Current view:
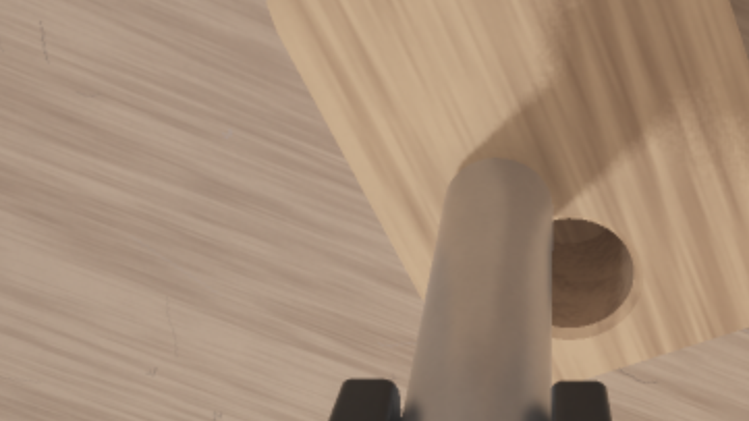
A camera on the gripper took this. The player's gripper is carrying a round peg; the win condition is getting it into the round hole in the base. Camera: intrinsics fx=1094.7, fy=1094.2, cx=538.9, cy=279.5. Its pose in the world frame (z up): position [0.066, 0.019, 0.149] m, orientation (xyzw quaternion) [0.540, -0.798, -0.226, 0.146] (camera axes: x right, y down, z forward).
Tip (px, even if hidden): (498, 202)
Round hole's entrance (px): (570, 279)
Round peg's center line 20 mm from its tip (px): (489, 296)
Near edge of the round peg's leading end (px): (498, 163)
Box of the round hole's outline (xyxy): [505, 222, 634, 332]
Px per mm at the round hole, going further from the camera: 7.2
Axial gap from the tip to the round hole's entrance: 0.12 cm
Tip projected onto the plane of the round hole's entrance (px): (499, 197)
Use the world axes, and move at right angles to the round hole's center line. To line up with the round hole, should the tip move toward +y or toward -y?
-y
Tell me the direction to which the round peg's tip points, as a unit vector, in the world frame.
[0.00, 0.00, -1.00]
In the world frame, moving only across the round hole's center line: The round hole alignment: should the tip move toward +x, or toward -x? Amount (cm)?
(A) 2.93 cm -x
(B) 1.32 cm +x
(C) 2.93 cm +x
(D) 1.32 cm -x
D
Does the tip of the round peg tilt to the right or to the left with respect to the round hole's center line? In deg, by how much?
0°
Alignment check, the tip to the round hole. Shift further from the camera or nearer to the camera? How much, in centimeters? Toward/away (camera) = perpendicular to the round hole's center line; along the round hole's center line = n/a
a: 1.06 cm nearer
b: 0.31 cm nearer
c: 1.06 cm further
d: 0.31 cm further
c
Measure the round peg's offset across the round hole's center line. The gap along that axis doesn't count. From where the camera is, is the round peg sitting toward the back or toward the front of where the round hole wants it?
front
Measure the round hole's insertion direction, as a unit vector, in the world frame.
[0.00, 0.00, -1.00]
